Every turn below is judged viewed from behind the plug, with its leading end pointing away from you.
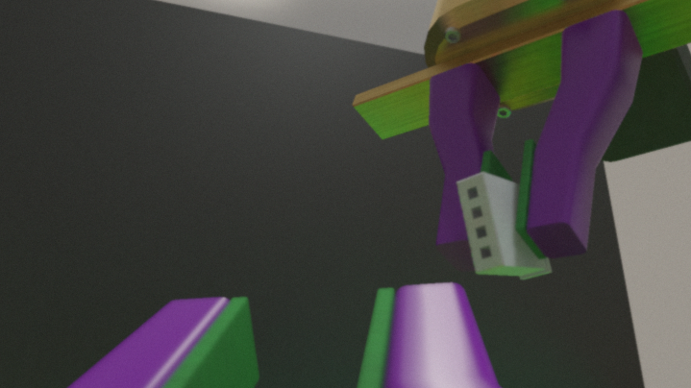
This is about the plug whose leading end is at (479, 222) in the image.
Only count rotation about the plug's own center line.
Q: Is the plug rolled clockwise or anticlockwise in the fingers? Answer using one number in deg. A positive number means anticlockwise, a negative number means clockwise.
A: -6
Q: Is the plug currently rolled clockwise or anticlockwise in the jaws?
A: Clockwise
